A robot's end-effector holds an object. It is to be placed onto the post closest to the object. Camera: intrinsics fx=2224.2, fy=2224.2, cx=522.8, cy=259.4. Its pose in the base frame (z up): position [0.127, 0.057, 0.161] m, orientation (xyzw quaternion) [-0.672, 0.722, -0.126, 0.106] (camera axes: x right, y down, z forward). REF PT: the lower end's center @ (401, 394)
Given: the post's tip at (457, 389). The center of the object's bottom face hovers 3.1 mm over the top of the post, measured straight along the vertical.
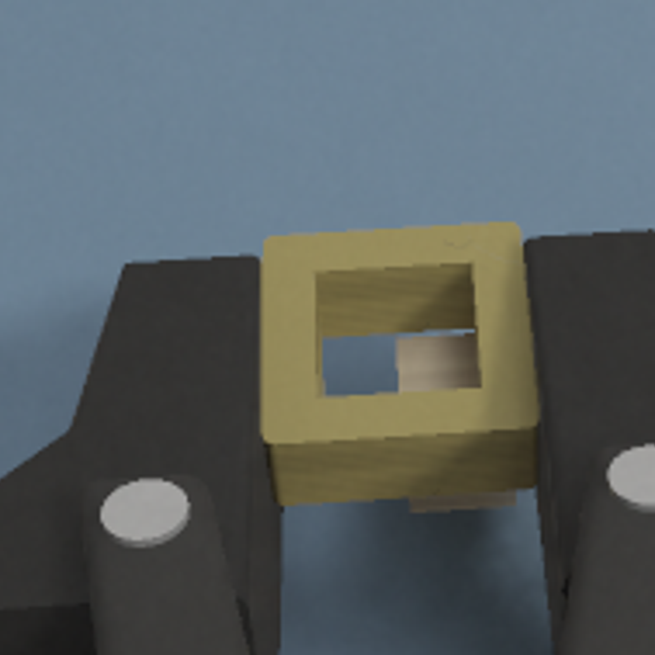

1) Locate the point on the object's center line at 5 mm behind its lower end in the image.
(397, 344)
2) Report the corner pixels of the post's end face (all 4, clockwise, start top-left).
(395, 338), (511, 330), (519, 442), (402, 450)
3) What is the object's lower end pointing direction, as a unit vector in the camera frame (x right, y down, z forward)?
[0.01, 0.65, 0.76]
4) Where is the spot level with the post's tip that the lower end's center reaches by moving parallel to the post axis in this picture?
(403, 406)
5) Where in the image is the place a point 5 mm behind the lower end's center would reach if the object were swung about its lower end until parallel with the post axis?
(398, 372)
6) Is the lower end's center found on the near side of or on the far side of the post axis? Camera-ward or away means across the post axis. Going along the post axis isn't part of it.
Near side
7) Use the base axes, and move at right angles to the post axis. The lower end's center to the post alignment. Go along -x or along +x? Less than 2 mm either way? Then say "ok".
ok
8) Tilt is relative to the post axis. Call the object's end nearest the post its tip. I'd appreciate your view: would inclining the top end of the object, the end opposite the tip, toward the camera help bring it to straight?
Yes
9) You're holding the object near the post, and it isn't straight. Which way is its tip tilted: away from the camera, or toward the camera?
toward
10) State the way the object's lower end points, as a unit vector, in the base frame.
[-0.37, 0.01, -0.93]
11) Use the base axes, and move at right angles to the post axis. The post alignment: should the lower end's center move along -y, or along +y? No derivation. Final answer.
-y
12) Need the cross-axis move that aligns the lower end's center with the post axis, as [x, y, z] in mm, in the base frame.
[0.9, -3.5, 0.0]
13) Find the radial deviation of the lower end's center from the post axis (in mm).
3.7 mm
